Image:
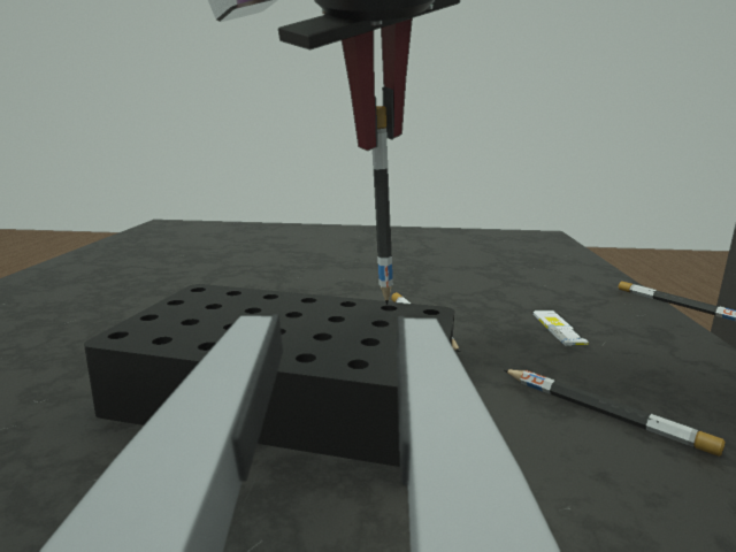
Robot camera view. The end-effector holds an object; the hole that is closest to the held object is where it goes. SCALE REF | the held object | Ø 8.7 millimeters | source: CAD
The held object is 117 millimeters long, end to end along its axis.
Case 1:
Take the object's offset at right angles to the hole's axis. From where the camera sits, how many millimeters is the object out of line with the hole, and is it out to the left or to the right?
1.3 mm, to the left
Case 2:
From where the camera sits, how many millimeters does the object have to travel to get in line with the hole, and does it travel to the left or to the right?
1.3 mm, to the right
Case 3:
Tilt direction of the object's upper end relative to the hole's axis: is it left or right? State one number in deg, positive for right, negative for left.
-4
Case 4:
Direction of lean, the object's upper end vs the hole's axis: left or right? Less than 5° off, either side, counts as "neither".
neither
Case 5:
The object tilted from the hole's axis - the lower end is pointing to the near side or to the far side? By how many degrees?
far side, 4°
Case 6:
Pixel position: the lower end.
(387,304)
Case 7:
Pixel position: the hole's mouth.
(388,308)
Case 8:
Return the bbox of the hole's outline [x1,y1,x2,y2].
[380, 305, 397, 311]
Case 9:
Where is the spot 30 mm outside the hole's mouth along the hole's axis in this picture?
(390,262)
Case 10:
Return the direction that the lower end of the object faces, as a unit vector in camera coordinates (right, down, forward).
[0.06, 0.93, 0.36]
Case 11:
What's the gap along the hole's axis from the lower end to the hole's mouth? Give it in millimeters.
3.8 mm
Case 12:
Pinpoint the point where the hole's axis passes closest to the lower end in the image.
(389,302)
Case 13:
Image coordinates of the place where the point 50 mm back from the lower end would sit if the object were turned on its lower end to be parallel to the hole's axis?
(389,225)
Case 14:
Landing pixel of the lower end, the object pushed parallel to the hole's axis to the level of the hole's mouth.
(386,310)
